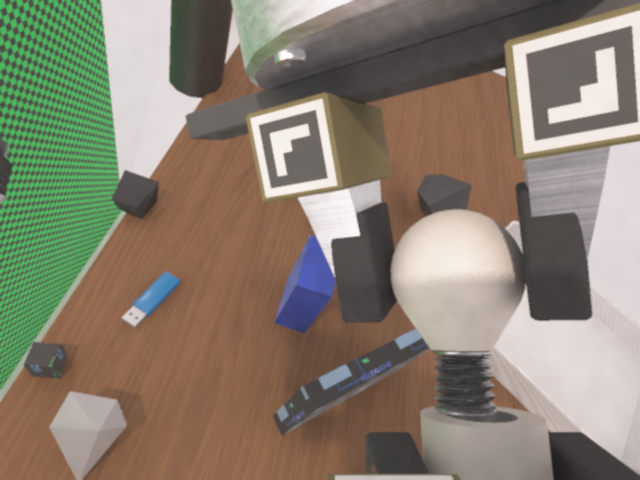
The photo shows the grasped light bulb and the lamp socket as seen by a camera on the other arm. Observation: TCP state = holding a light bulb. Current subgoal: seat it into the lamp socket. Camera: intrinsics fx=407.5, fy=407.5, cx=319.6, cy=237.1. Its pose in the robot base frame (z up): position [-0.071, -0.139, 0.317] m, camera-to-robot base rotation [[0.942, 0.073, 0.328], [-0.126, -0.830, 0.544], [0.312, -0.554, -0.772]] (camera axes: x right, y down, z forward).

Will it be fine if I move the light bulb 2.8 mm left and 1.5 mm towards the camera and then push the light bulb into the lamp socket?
No. That move goes the wrong way. Move the light bulb 2.8 mm right and 1.5 mm towards the camera. Then guide it straight in.
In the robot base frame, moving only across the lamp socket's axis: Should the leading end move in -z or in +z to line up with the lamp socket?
+z
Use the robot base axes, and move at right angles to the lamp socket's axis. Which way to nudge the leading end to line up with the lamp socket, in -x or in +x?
+x
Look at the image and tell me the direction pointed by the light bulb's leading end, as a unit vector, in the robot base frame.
[0.00, -0.93, -0.37]
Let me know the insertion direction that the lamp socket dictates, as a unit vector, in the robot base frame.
[0.00, -0.93, -0.37]
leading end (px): [465, 411]
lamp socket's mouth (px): [480, 415]
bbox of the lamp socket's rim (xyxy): [444, 408, 518, 422]
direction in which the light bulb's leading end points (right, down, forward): [0.00, 0.98, -0.22]
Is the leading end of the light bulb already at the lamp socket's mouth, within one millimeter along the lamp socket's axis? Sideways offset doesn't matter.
yes
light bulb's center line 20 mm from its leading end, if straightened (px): [457, 310]
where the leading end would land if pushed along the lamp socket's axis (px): [465, 412]
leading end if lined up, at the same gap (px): [480, 414]
